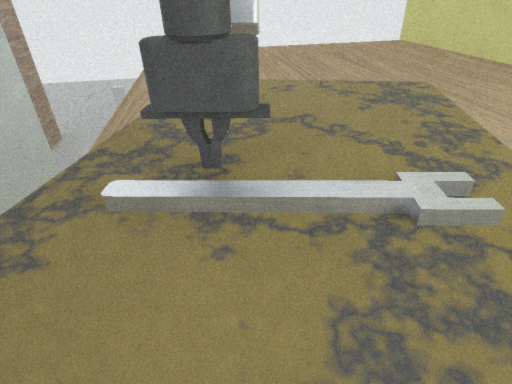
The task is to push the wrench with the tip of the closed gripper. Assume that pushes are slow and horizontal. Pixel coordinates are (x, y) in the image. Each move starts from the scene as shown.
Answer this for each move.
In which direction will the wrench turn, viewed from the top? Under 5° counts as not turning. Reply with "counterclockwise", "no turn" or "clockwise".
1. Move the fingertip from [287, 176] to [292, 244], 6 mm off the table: counterclockwise
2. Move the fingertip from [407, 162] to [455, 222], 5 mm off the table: clockwise
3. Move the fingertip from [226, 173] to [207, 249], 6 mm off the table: counterclockwise
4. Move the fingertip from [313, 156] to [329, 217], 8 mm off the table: clockwise
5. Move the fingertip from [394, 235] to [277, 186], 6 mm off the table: no turn
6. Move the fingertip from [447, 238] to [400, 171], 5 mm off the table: counterclockwise
